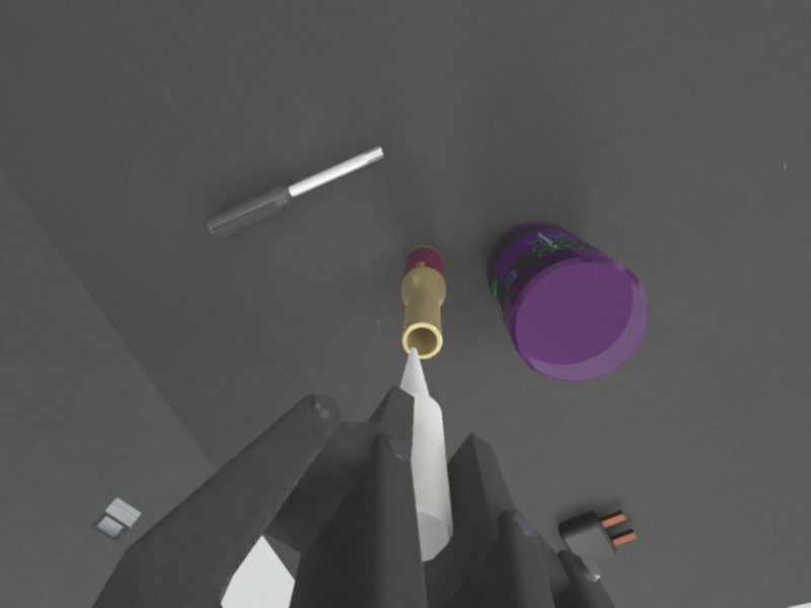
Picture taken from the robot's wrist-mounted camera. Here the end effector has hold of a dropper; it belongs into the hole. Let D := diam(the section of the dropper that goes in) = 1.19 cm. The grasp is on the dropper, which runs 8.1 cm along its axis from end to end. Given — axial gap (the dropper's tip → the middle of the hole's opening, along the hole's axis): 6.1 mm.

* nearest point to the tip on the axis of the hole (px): (421, 348)
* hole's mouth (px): (421, 341)

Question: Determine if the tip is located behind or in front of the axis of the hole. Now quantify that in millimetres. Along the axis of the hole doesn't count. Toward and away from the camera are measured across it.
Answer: behind, 1 mm

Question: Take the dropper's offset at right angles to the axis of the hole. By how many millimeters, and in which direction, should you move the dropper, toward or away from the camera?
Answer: 1 mm toward the camera
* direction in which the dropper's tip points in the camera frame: [0.02, -0.38, 0.93]

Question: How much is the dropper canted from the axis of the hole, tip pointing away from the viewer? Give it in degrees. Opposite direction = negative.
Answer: -1

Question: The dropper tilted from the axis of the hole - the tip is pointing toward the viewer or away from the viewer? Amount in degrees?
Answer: toward, 1 degree
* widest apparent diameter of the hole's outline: 31 px
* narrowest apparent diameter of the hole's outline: 28 px
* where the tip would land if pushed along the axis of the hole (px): (413, 343)

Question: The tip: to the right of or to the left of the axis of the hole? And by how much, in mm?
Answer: left, 3 mm
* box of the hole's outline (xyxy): [406, 327, 437, 355]
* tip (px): (413, 350)
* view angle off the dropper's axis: 28 degrees

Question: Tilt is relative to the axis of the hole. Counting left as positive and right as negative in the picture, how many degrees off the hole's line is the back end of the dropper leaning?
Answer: -2°

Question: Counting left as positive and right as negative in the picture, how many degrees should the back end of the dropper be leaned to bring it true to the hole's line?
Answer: 2°
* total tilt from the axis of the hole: 2 degrees
